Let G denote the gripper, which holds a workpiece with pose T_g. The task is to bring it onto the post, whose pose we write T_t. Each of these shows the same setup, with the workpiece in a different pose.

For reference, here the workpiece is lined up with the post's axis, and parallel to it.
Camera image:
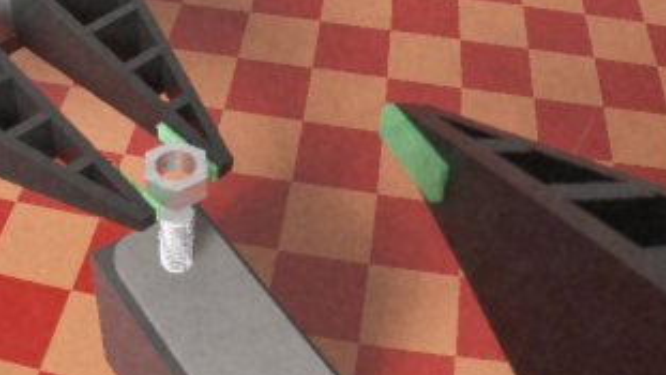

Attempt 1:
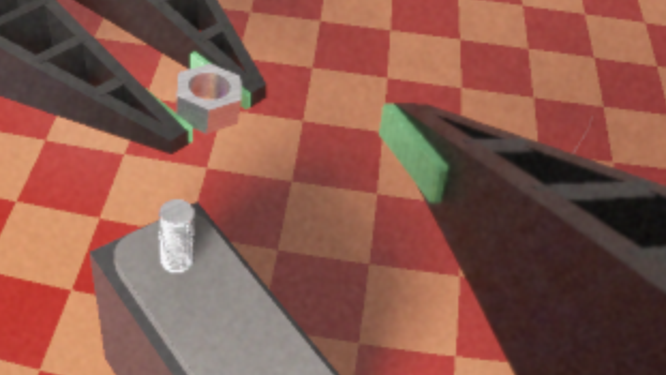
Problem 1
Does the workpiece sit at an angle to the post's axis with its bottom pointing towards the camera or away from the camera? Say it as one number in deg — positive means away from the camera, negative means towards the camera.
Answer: -3.5
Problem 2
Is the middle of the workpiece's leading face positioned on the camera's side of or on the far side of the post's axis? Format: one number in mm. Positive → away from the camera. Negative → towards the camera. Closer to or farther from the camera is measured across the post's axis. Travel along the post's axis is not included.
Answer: 7.0
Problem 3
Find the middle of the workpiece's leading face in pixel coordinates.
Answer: (206, 111)
